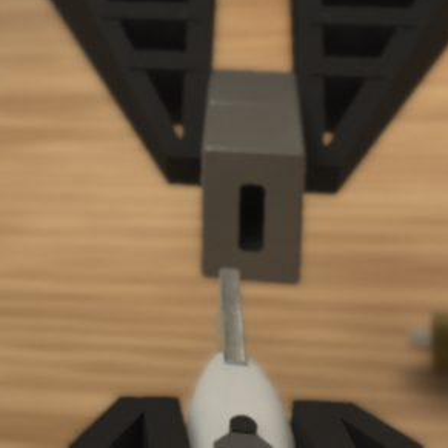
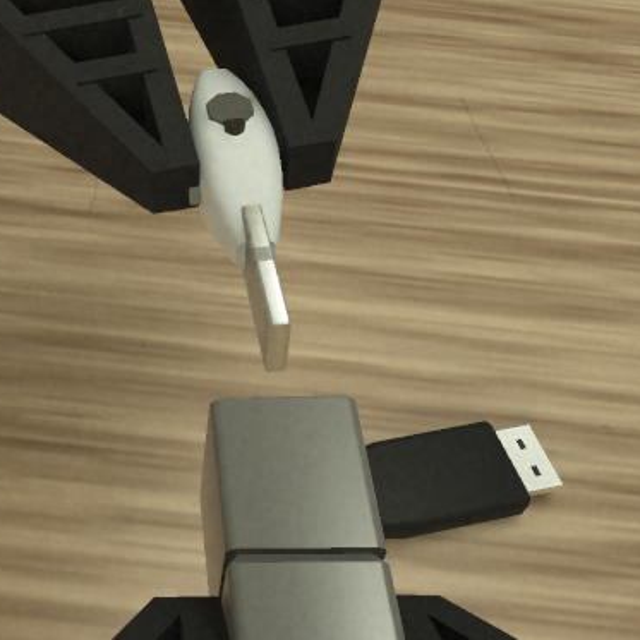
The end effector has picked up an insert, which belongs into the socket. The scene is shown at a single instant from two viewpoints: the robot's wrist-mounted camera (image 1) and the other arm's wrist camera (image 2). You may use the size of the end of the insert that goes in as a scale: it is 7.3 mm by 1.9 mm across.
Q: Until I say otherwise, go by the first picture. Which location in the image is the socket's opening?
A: [251, 218]
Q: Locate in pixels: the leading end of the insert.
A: [227, 298]
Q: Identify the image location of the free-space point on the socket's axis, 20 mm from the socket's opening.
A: [251, 331]
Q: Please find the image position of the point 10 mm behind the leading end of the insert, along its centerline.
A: [232, 367]
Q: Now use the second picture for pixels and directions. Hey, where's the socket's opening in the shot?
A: [272, 447]
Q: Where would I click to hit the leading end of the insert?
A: [278, 348]
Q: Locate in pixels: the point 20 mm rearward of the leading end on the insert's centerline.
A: [237, 181]
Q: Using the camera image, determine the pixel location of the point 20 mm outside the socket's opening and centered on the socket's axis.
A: [243, 245]
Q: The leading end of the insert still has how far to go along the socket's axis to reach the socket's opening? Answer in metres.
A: 0.011 m
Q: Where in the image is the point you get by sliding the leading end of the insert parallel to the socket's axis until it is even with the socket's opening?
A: [296, 464]
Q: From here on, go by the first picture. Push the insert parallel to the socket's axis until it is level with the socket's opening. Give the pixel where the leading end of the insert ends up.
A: [229, 240]
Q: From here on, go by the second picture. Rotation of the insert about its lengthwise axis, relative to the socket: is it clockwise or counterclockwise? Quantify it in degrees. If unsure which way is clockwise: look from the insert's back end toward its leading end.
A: 2° clockwise
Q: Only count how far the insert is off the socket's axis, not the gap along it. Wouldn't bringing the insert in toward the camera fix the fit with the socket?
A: Yes
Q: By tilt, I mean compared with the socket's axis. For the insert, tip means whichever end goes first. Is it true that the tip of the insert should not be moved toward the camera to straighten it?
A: Yes
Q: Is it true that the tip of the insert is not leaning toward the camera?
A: No
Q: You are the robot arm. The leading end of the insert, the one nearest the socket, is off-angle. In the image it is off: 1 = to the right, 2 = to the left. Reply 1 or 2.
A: 1
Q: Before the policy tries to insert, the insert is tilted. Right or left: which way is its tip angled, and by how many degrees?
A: Right, 4 degrees
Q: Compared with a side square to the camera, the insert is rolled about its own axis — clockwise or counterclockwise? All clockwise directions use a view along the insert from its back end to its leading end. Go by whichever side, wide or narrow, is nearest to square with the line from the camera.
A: Counterclockwise
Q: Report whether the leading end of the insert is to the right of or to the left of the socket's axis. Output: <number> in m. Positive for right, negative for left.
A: 0.002
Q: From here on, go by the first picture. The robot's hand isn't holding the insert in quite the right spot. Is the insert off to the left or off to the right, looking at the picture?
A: It's off to the left.
